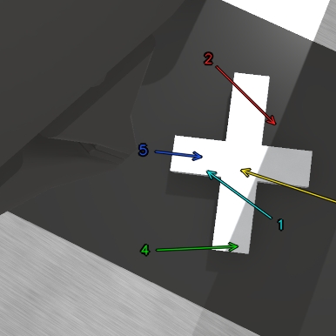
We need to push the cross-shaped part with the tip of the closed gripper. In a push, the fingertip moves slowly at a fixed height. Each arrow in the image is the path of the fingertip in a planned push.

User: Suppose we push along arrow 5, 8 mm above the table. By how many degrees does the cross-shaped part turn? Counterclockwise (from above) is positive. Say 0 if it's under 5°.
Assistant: 0
